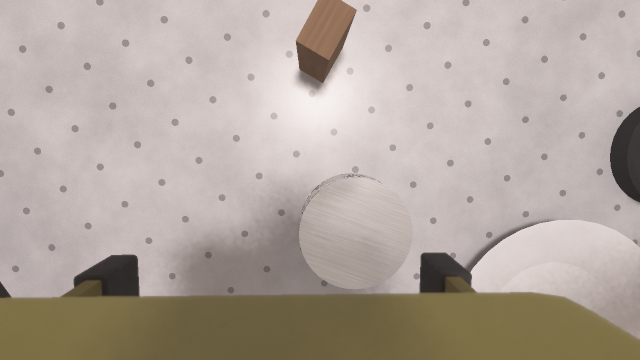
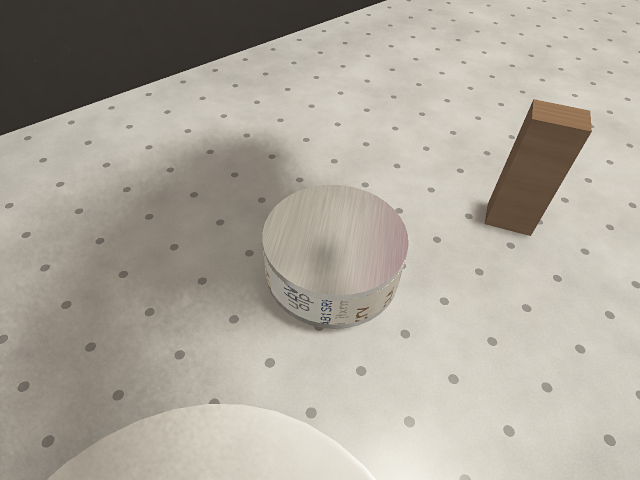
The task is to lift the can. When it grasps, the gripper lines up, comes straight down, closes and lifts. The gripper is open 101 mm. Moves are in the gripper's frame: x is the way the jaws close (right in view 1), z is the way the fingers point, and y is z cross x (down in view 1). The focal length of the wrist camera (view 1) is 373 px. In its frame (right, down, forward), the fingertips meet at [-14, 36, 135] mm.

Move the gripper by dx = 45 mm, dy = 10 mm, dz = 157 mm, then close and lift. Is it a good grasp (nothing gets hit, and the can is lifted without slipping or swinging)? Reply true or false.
true
